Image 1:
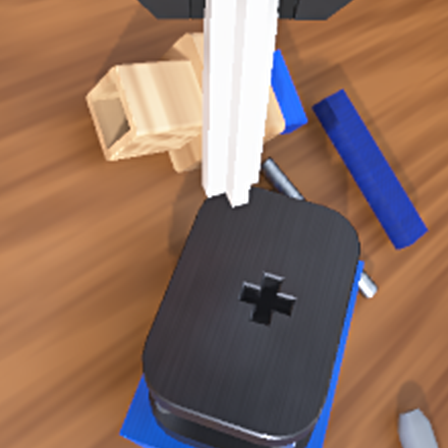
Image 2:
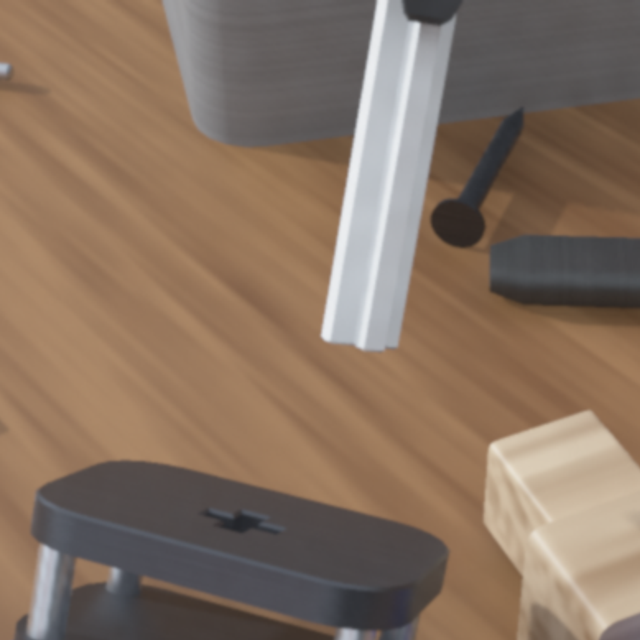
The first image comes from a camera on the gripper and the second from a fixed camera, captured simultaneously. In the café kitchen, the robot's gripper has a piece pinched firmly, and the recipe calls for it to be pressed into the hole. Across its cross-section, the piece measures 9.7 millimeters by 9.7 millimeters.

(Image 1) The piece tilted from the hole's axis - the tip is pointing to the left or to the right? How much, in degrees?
Left, 1°
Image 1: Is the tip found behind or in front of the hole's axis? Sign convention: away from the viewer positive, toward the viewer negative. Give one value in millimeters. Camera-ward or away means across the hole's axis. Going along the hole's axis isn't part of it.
10
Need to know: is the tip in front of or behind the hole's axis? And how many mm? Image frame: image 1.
Behind, 10 mm
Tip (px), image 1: (230, 184)
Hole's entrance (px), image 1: (266, 298)
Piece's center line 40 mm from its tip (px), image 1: (240, 23)
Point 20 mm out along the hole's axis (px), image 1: (274, 250)
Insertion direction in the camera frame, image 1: [0.00, 0.60, 0.80]
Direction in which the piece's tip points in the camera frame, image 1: [0.00, 0.59, 0.80]
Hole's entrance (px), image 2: (241, 521)
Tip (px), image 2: (359, 344)
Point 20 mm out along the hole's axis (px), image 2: (267, 371)
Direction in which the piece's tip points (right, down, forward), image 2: [-0.16, 0.97, 0.20]
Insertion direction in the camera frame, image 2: [-0.17, 0.97, 0.19]
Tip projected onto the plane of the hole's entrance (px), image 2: (326, 520)
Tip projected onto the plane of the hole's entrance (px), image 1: (227, 248)
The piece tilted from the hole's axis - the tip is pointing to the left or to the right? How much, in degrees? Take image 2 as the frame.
Right, 1°
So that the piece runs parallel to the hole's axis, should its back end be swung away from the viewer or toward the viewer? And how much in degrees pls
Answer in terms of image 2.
Away, 1°
